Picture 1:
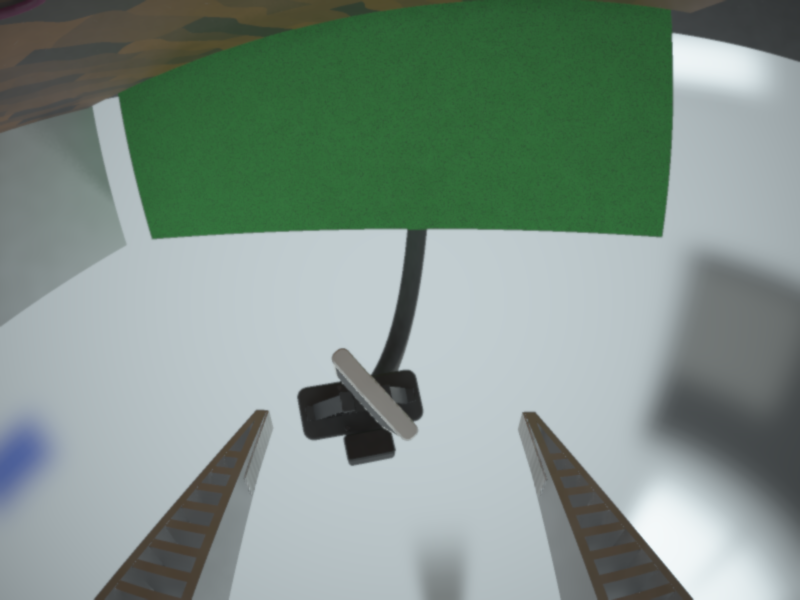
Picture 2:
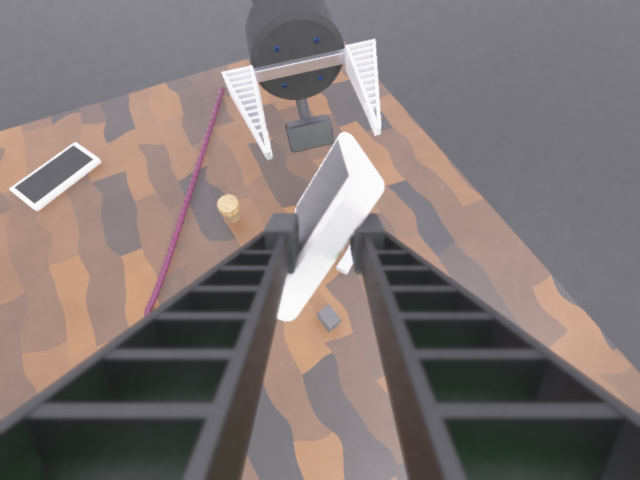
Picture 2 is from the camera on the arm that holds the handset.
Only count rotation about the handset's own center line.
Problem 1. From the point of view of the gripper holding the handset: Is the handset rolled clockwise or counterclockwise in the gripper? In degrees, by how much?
31.2 deg clockwise

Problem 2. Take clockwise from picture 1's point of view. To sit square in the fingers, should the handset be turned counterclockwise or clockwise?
clockwise

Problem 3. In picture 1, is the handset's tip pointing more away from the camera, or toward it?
toward

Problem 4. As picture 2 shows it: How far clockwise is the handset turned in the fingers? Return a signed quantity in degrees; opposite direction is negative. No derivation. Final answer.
31.2
